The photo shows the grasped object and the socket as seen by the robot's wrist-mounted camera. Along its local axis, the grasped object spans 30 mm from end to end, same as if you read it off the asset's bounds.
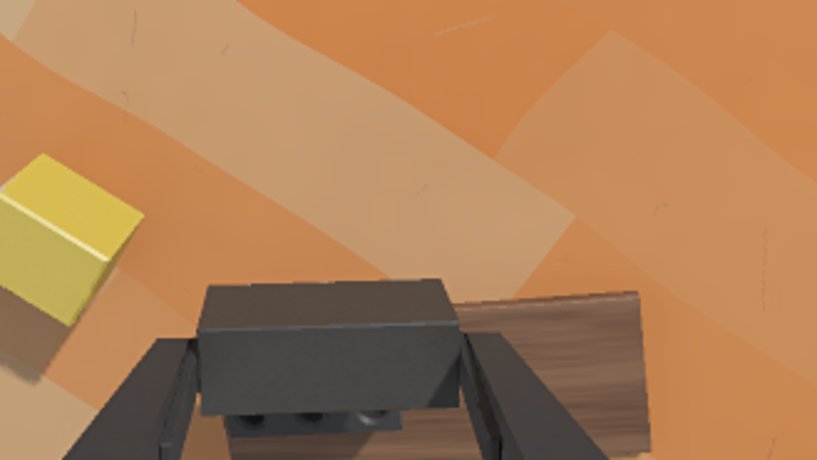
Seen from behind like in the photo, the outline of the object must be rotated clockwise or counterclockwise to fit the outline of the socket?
counterclockwise
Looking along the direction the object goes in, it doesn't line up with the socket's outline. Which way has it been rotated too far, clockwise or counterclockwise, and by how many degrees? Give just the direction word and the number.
clockwise 7.5
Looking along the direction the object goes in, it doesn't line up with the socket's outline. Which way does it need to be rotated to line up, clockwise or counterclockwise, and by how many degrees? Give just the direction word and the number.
counterclockwise 7.5
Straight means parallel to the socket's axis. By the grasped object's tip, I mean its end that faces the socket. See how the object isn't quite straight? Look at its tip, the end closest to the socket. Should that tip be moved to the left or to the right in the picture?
Right
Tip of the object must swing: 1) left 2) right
2
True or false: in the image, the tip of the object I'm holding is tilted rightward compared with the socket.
False
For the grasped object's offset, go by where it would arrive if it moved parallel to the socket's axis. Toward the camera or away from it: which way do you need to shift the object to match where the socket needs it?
Away
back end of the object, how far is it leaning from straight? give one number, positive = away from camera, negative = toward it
-10.3°
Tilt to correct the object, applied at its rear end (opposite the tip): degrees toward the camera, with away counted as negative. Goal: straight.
-10.3°
